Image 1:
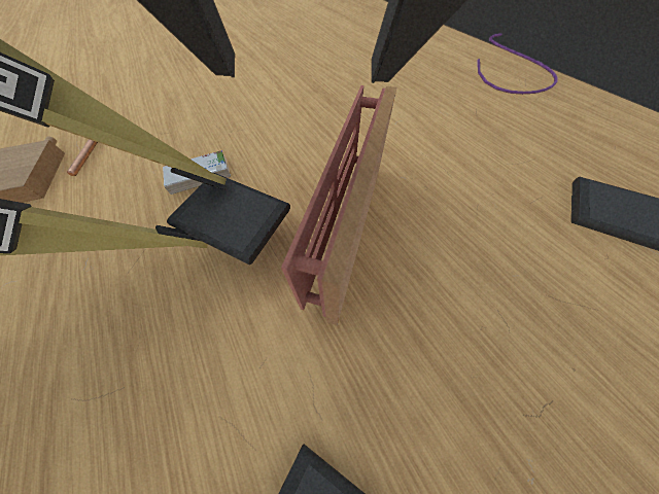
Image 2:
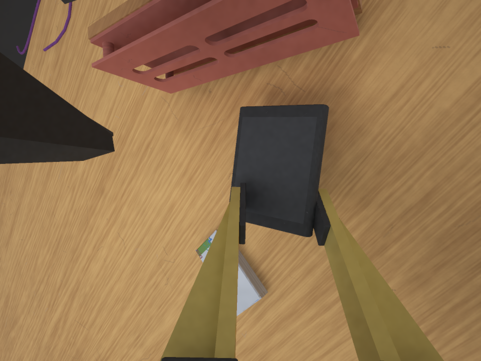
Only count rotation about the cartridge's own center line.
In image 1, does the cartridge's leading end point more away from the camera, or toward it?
toward

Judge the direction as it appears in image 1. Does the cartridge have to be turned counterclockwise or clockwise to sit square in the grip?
counterclockwise
